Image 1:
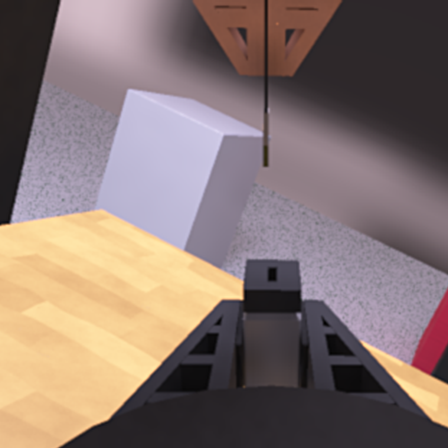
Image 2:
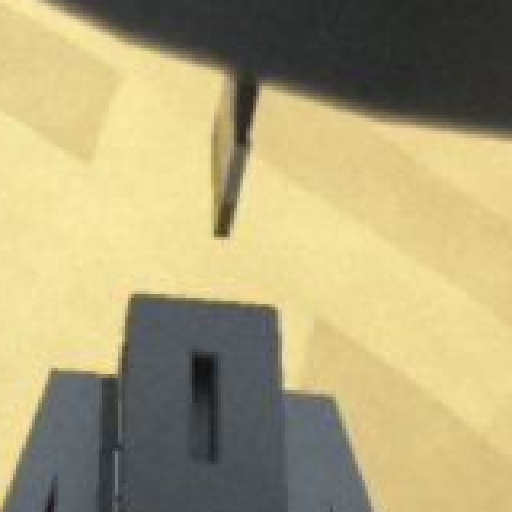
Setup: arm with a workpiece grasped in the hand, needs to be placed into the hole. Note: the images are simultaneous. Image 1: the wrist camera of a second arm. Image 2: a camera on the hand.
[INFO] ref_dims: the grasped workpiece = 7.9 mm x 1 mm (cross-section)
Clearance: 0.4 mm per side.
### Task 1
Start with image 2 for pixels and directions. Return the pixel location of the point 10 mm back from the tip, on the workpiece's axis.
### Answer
(239, 94)

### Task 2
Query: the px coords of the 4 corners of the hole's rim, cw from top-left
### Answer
(191, 353), (215, 355), (217, 461), (192, 459)

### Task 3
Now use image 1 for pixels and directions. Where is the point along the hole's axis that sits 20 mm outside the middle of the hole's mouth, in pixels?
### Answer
(273, 177)

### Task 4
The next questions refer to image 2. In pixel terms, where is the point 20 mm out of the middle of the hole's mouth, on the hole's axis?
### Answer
(239, 257)

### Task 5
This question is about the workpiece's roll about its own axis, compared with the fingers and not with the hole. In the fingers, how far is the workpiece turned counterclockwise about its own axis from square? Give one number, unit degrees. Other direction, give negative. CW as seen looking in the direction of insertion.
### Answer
0

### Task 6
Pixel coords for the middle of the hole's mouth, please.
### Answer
(204, 406)

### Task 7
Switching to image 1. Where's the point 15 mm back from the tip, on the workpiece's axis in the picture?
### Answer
(266, 82)

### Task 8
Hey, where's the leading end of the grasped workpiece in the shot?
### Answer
(265, 163)

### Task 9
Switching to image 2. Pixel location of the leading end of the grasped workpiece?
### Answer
(219, 188)

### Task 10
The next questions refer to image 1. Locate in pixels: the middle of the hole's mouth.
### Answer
(272, 273)

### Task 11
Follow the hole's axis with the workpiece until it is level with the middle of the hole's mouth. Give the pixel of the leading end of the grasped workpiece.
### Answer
(265, 267)

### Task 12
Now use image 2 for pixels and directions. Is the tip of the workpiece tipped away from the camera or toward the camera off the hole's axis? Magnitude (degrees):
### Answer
0°

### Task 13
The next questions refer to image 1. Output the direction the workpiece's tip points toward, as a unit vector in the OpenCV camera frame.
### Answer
[-0.02, 0.90, 0.44]

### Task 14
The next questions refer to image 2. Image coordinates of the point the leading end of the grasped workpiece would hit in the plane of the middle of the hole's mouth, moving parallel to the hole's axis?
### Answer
(184, 355)

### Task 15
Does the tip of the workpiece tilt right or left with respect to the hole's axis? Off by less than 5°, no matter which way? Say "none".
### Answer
none

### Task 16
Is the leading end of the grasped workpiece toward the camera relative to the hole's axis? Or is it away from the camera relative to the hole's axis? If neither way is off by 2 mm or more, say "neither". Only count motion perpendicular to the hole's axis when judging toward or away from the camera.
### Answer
Away

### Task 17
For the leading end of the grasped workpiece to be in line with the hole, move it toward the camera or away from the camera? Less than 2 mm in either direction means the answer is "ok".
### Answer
Toward
